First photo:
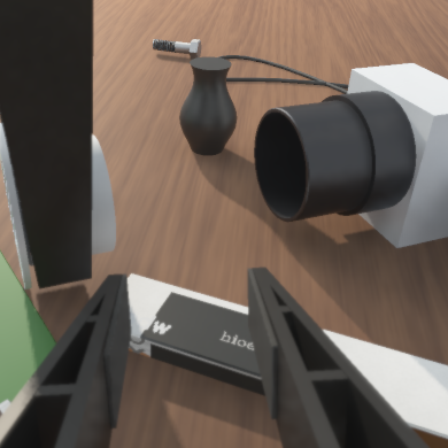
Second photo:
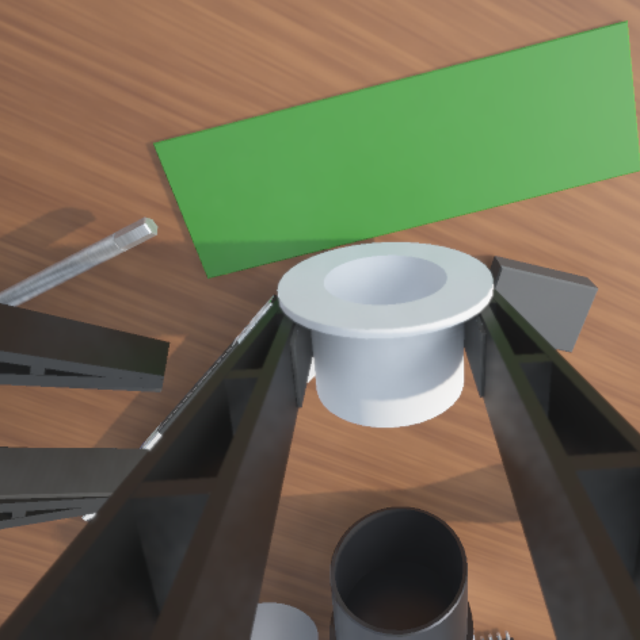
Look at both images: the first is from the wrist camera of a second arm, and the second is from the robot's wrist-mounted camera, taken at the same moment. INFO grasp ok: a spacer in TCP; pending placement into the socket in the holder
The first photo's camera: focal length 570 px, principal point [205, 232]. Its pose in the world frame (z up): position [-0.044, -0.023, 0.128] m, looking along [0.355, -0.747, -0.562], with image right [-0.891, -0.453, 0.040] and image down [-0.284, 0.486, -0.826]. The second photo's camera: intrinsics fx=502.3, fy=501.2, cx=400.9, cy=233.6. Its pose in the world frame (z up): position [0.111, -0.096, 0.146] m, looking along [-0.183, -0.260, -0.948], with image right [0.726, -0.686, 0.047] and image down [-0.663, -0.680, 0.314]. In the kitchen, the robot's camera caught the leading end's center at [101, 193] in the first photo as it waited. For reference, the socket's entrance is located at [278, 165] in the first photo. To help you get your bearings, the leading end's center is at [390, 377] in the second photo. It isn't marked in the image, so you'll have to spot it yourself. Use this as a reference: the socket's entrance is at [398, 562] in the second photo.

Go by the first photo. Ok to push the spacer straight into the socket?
Yes. It's lined up and straight, so push it straight in.
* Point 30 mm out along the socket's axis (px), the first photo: [203, 177]
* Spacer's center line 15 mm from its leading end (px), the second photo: [388, 328]
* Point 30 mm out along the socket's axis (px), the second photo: [395, 486]
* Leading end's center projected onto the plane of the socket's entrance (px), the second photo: [398, 561]
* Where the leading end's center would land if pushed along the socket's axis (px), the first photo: [278, 166]
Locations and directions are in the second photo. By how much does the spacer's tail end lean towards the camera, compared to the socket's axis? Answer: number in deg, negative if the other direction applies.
0
